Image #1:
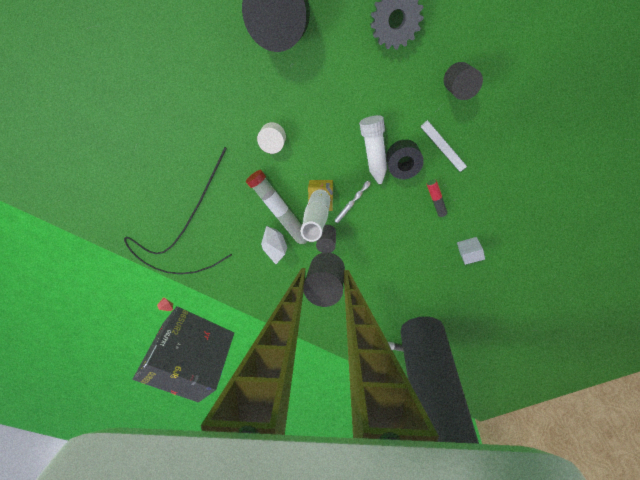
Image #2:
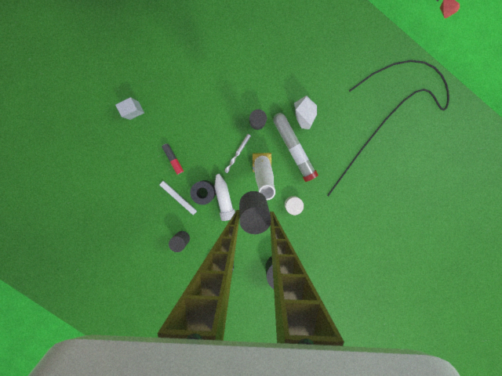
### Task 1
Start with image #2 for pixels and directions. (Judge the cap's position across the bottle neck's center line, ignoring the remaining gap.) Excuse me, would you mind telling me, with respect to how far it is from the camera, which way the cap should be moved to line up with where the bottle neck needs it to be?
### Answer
Farther from the camera
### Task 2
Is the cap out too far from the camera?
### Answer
No
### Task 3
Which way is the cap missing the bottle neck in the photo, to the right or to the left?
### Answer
It's missing it to the left.
